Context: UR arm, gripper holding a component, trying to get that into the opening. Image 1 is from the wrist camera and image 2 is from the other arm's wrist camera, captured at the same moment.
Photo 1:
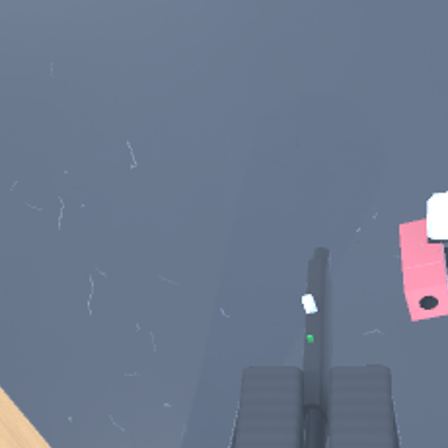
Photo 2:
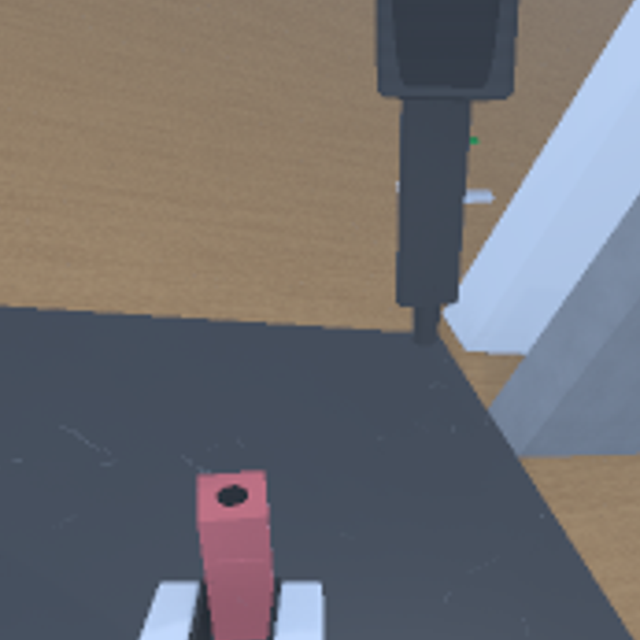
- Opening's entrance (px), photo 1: (428, 302)
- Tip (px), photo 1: (321, 254)
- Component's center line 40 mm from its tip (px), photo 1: (316, 414)
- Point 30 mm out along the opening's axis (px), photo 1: (440, 408)
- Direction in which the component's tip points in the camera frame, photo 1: [0.09, -0.72, 0.69]
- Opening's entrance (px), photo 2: (232, 495)
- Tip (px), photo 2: (424, 339)
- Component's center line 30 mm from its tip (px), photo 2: (435, 122)
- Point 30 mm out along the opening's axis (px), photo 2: (209, 291)
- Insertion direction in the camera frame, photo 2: [-0.01, 0.75, 0.66]
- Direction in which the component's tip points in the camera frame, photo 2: [-0.01, 0.75, 0.66]
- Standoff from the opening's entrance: 11.0 mm
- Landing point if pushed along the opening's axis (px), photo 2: (421, 404)
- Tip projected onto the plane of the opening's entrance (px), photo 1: (321, 219)
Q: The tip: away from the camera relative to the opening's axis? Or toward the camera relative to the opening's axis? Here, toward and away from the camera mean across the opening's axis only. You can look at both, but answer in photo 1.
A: Toward
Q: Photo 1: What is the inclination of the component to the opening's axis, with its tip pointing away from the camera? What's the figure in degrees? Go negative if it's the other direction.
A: 0.0
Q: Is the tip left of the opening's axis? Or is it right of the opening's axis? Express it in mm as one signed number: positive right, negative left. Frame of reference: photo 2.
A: 25.7
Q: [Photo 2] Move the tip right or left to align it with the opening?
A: Left
